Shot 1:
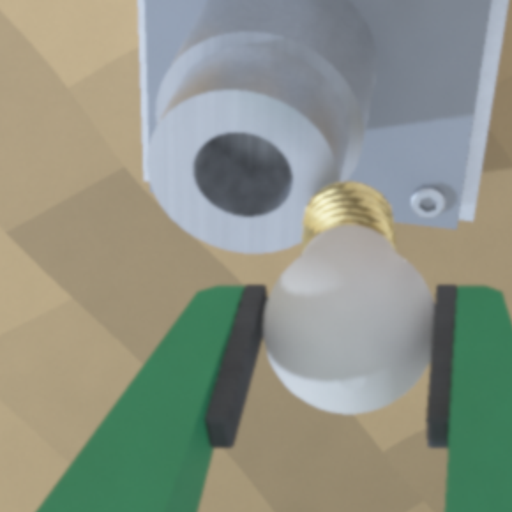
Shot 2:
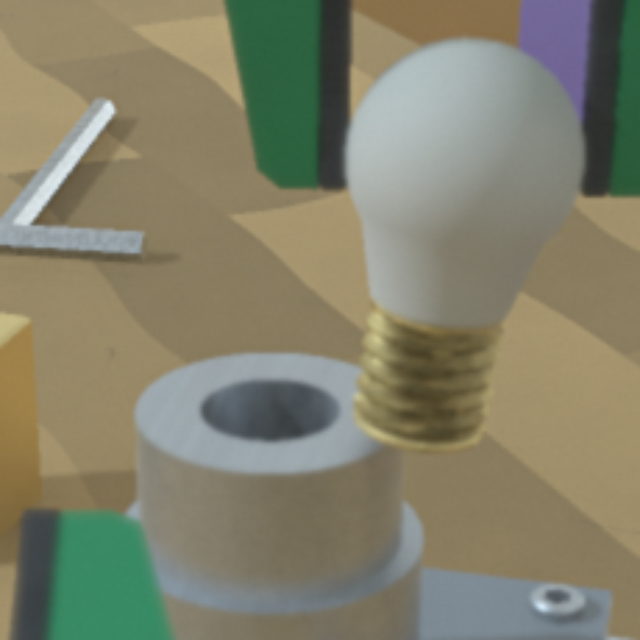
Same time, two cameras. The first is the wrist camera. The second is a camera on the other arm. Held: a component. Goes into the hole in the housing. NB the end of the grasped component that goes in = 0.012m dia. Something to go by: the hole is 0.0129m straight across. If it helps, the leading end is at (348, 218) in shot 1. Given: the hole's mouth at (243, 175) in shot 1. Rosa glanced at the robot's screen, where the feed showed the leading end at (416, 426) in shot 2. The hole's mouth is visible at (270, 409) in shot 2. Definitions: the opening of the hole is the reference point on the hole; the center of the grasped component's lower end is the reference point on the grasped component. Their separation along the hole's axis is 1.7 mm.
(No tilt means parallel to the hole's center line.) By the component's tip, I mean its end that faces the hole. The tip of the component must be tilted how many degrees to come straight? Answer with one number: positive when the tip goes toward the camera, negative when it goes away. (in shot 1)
+5°

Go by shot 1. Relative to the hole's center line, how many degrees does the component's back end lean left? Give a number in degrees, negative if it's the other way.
-6

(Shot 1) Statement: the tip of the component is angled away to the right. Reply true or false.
false

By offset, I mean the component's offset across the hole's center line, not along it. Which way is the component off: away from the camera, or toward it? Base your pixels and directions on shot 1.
away

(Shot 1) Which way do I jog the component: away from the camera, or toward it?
toward

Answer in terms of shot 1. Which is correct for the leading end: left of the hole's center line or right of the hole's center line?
Right
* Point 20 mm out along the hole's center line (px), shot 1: (211, 264)
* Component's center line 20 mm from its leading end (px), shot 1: (350, 303)
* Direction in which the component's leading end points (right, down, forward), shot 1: [-0.13, -0.52, 0.85]
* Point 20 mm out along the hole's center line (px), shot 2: (270, 204)
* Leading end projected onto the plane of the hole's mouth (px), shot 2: (416, 443)
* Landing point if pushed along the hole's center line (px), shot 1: (349, 211)
